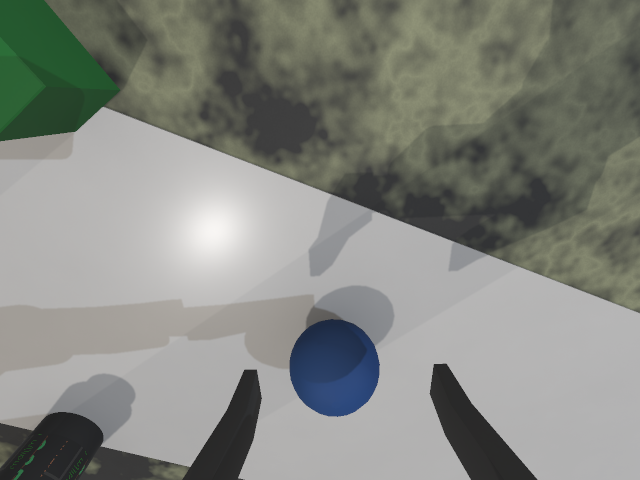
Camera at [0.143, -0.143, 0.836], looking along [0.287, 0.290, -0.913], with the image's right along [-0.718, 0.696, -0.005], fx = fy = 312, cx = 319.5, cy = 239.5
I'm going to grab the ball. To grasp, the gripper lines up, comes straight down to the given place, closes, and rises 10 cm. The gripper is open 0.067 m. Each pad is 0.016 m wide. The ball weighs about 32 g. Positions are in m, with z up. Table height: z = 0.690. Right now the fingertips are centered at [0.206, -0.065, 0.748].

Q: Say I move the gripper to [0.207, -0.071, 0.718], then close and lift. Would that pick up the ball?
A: No

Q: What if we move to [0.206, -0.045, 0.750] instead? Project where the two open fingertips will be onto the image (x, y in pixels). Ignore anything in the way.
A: [296, 416] and [464, 411]

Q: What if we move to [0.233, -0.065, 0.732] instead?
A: [227, 384] and [373, 380]

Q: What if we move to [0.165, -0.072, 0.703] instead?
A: [321, 256] and [462, 250]

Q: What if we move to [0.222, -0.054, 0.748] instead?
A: [254, 417] and [416, 413]
